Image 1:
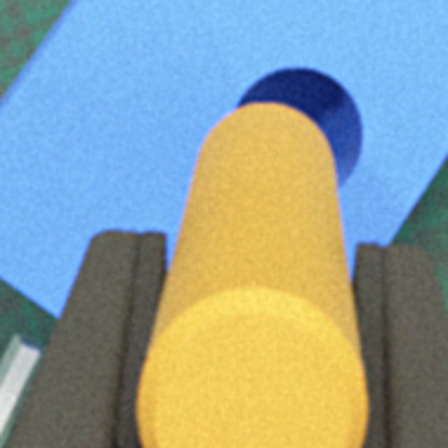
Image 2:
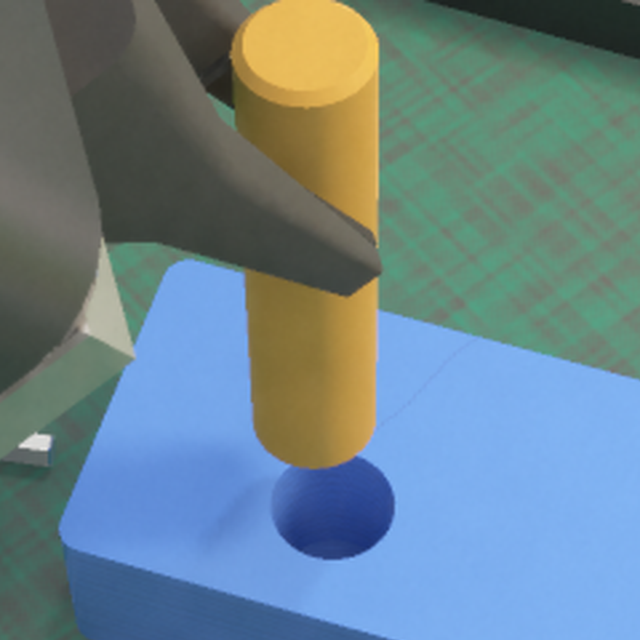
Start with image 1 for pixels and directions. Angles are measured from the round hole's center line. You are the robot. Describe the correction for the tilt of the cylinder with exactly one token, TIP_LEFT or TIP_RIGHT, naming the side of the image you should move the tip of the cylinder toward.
TIP_LEFT

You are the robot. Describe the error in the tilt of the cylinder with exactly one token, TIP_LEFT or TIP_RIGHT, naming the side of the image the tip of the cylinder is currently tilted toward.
TIP_RIGHT

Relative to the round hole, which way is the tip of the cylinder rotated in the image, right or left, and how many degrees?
Right, 4 degrees

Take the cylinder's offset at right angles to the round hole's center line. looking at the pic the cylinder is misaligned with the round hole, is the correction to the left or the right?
to the right

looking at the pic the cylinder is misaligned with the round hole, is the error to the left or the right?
to the left

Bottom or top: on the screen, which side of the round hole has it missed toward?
bottom

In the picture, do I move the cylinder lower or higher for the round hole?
Move it higher in the picture.
